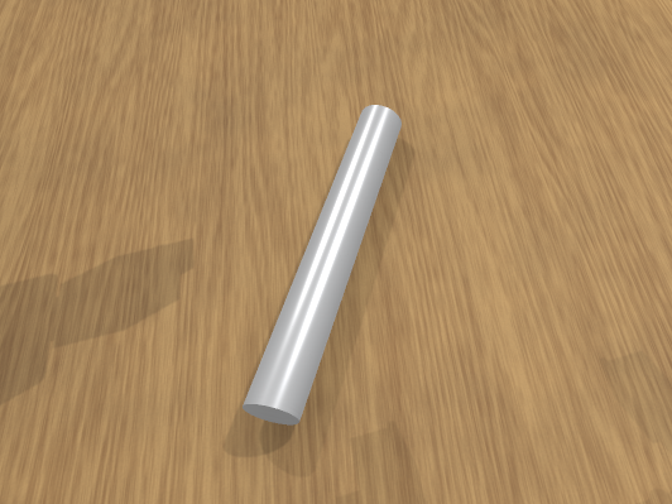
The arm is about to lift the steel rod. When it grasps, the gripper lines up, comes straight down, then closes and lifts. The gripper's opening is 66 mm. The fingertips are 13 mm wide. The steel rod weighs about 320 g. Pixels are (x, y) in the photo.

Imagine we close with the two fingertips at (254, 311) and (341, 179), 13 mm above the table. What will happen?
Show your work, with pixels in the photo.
Way in: a finger hits the steel rod at (352, 174).
Answer: A finger hits the steel rod on the way in.
